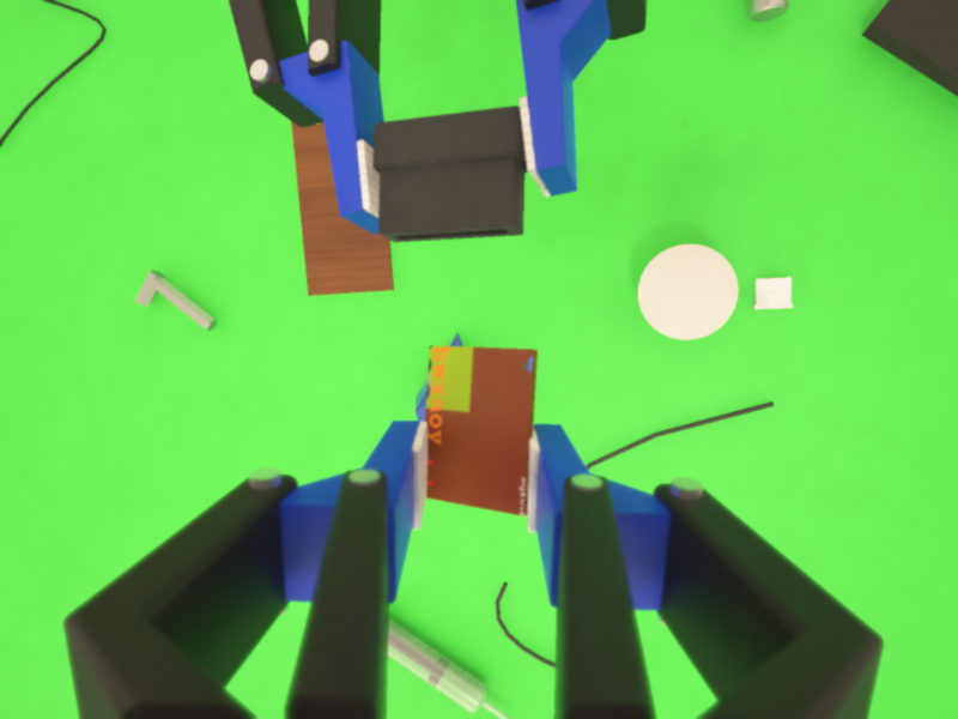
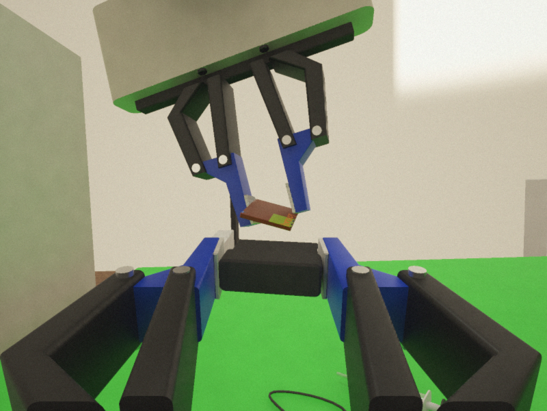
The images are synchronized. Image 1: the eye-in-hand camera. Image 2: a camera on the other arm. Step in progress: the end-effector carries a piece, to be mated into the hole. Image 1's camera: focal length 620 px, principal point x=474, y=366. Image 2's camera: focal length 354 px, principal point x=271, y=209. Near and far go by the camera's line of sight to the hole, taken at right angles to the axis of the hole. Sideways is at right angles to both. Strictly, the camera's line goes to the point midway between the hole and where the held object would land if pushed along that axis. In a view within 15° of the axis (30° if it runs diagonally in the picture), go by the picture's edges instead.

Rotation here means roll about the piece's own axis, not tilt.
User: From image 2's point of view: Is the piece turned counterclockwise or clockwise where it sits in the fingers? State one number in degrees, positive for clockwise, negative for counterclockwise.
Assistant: 30

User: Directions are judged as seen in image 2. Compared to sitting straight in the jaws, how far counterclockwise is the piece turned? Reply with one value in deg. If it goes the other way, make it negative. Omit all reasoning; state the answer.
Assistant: -30
